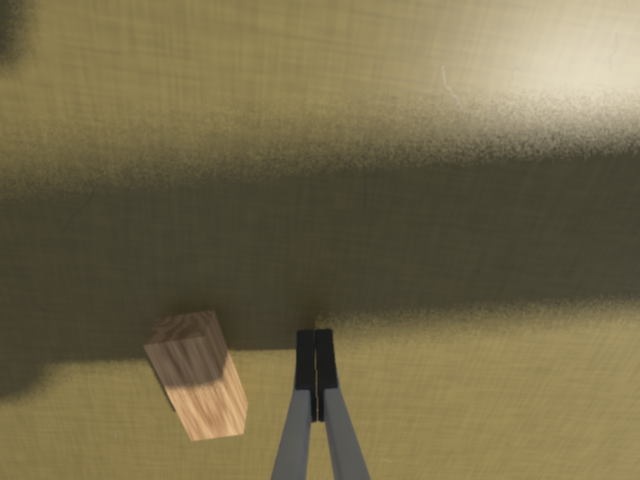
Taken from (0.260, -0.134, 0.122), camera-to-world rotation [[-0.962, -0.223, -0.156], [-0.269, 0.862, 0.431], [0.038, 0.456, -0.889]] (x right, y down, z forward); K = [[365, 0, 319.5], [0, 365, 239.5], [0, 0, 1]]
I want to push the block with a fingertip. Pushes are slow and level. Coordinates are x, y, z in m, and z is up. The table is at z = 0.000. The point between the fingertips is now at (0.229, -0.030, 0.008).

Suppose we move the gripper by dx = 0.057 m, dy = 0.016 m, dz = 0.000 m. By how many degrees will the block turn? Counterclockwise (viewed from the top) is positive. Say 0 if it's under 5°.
43
